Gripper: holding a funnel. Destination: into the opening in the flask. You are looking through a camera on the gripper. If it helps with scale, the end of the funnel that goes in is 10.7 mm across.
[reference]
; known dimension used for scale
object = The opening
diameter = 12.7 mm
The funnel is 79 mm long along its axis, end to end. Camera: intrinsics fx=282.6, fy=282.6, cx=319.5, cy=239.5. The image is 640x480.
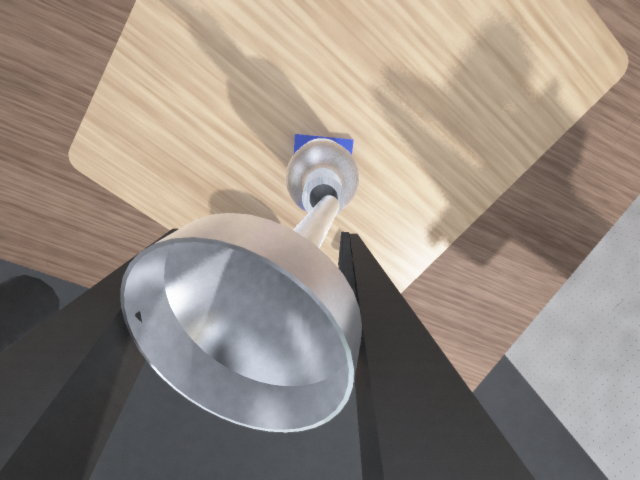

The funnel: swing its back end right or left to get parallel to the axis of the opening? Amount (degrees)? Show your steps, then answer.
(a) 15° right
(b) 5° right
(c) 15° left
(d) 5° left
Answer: Tip at (329, 205)
50 mm back along its center line: (287, 266)
If it were straight, that would be at (336, 252)
The difference has a component of 49.2 px left
At about 3.84 px/mm, that's 49.2 / 3.84 = 12.8 mm
Its back end leans asin(12.8 / 50) = 15° that way, so its tip points right
Final answer: a
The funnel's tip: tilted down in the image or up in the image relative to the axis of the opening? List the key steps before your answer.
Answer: Tip at (329, 205)
50 mm back along its center line: (287, 266)
If it were straight, that would be at (336, 252)
The difference has a component of 16.7 px down in the image
At about 3.49 px/mm, that's 16.7 / 3.49 = 4.8 mm
Its back end leans asin(4.8 / 50) = 6° that way, so its tip points up in the image
Final answer: up
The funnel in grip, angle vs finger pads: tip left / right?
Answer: right
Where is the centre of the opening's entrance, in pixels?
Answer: (323, 198)
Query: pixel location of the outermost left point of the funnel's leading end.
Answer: (319, 204)
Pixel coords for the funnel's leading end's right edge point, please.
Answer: (339, 206)
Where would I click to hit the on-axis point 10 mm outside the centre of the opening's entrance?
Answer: (323, 203)
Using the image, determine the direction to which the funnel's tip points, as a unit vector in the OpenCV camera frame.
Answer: [0.25, -0.43, 0.86]
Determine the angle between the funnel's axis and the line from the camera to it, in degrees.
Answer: 23°
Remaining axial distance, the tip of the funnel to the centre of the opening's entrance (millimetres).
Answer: Hard to tell when looking along the axis: probably 0 to 11 mm. A side view would help.
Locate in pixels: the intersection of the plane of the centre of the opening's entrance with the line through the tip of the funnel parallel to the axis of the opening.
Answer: (328, 200)
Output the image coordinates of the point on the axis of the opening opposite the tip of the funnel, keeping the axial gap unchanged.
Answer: (323, 202)
